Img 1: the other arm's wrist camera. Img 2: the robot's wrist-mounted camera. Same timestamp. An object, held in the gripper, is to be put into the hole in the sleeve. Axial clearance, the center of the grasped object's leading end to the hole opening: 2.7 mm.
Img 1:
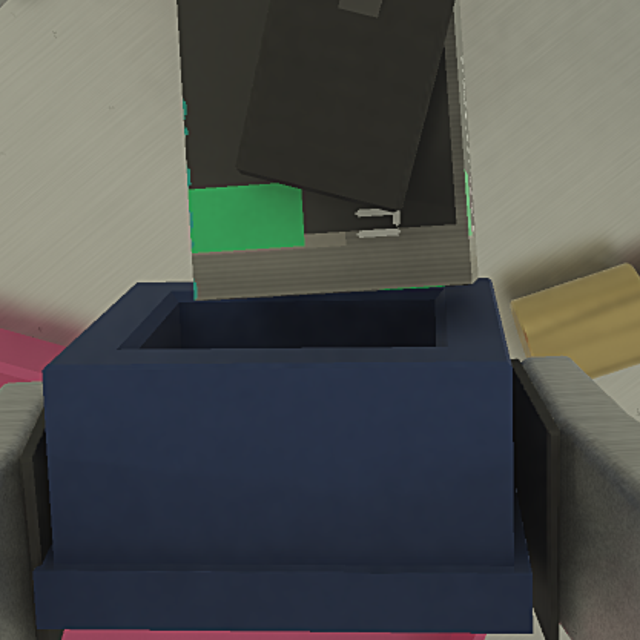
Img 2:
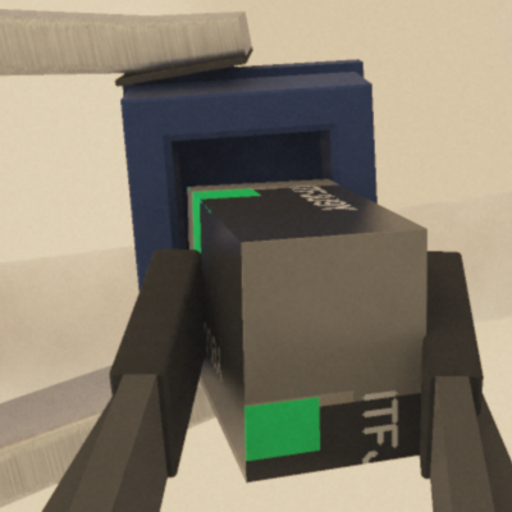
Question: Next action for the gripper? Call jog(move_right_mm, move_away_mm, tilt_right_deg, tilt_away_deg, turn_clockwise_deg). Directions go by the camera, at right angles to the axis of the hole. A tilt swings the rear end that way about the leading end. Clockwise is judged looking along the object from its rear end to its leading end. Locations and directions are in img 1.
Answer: jog(-5.2, 0.5, 2, -11, -3)

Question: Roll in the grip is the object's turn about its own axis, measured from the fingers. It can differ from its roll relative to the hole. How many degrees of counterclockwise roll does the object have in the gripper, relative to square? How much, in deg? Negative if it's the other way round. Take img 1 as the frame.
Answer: 0.8
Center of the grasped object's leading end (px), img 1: (345, 289)
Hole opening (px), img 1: (294, 316)
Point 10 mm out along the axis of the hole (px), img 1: (291, 218)
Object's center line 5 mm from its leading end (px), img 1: (342, 239)
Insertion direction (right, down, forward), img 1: [0.03, 0.99, 0.15]
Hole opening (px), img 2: (258, 231)
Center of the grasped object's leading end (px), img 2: (261, 271)
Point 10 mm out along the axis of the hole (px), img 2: (261, 250)
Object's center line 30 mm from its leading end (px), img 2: (318, 332)
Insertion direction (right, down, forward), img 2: [-0.15, -0.18, 0.97]
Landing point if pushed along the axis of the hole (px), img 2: (260, 265)
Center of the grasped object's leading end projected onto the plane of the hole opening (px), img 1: (346, 315)
